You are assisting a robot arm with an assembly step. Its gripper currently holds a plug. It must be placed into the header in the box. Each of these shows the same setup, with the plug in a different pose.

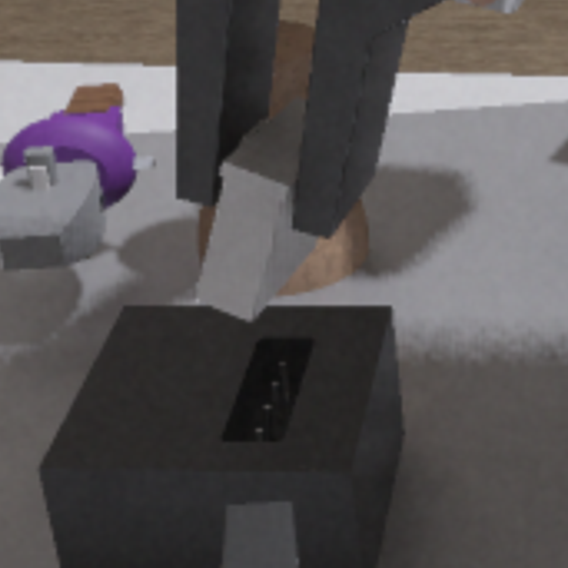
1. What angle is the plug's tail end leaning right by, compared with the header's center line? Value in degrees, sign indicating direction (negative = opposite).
20
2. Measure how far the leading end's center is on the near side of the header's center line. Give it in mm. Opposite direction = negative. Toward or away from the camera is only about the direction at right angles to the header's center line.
8.6
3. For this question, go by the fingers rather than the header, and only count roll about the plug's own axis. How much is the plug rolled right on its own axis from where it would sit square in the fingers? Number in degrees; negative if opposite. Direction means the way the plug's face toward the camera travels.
0
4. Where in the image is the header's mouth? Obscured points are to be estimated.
(270, 387)
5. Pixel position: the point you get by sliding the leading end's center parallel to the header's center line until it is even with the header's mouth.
(278, 418)

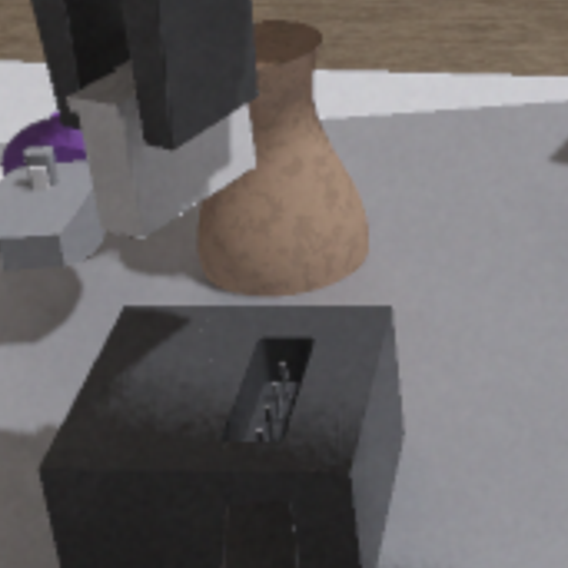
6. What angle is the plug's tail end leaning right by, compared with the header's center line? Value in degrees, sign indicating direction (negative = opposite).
0
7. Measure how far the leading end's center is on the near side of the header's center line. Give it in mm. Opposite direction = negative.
-11.1
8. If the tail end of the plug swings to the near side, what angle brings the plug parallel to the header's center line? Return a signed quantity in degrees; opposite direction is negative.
2
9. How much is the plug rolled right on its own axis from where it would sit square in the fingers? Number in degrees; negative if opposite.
0
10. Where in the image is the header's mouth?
(270, 387)
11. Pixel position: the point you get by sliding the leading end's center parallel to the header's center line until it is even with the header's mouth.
(206, 357)
